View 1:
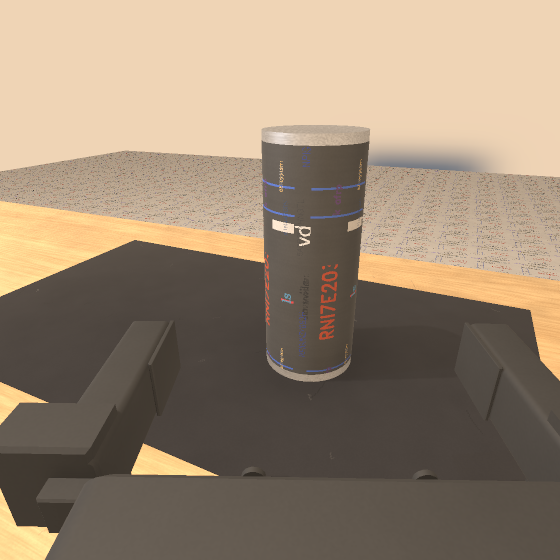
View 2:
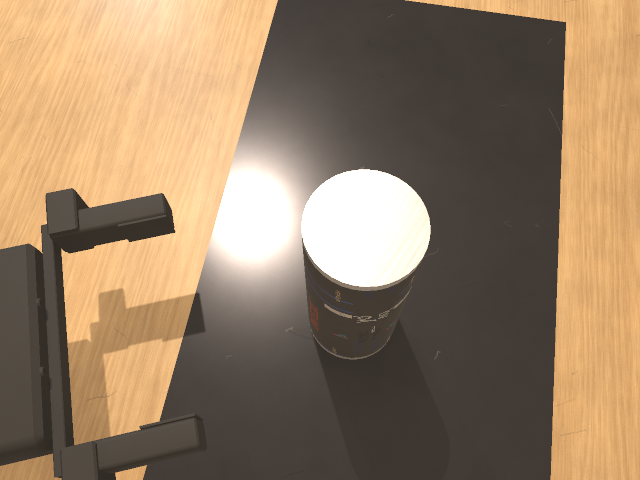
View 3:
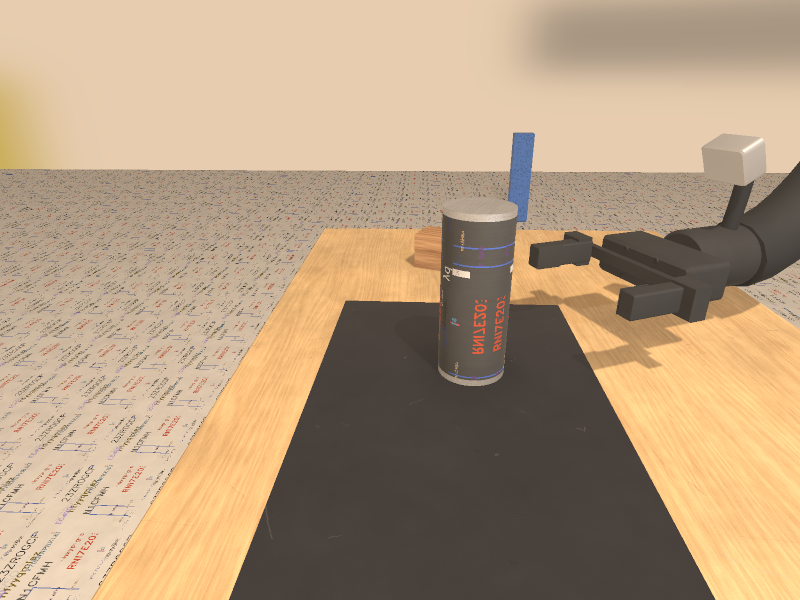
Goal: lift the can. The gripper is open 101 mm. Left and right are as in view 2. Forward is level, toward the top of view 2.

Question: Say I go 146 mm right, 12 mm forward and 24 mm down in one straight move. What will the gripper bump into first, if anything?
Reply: The can
